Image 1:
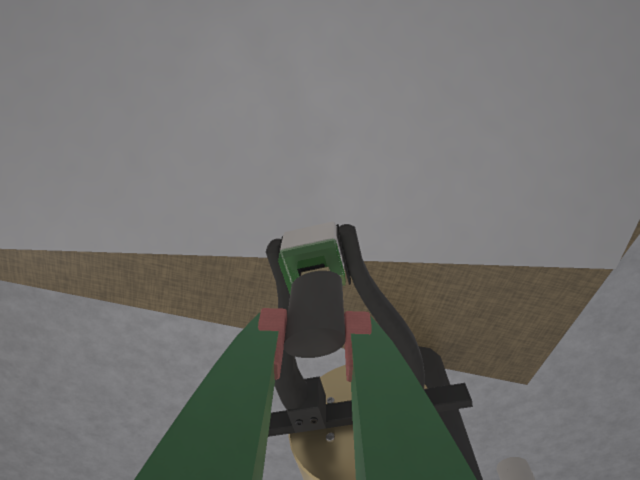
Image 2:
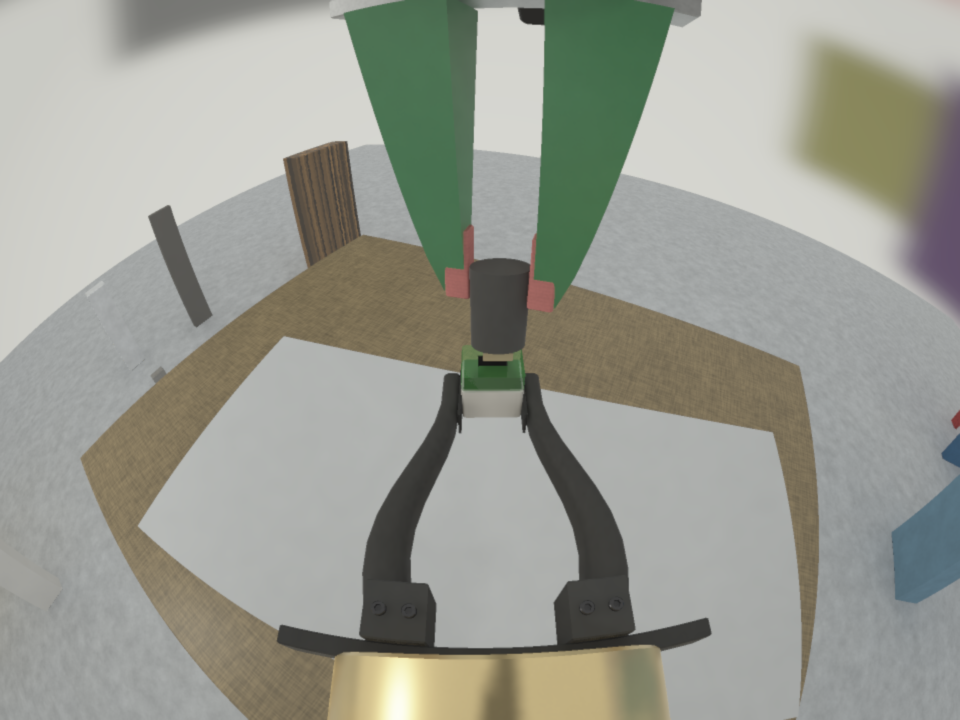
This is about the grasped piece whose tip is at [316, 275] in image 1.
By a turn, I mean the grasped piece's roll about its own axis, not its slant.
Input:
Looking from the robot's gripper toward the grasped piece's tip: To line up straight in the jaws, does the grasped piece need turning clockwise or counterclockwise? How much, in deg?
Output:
16.4° clockwise
